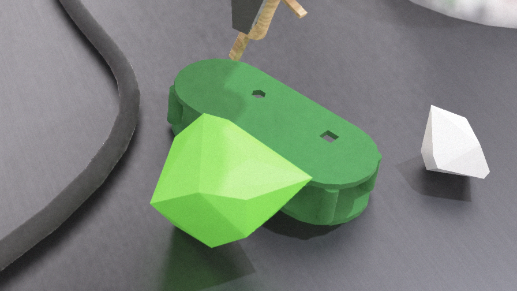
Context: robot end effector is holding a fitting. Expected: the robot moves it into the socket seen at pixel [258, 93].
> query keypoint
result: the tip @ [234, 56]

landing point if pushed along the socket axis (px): [231, 79]
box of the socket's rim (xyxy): [251, 89, 265, 98]
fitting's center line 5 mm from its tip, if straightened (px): [236, 43]
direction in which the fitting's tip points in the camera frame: [-0.34, 0.58, 0.74]
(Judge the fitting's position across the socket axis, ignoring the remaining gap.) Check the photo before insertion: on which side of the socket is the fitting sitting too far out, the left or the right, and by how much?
The left, 9.3 mm
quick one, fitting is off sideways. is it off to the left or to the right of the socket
to the left
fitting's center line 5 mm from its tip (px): [239, 46]
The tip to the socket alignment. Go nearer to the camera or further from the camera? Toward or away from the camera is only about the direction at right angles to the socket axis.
nearer
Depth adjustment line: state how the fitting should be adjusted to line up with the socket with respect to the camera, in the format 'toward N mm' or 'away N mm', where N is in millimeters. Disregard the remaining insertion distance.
toward 5.9 mm
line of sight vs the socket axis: 55°
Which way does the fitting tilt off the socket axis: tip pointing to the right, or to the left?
left
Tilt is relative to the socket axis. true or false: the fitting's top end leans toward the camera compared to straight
true
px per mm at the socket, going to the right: 3.1
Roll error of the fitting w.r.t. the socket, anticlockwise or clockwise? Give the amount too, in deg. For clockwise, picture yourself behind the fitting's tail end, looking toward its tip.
Unclear from this view: probably between 16° clockwise and 15° anticlockwise. I'd look again from closer, or from another side.
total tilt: 19°
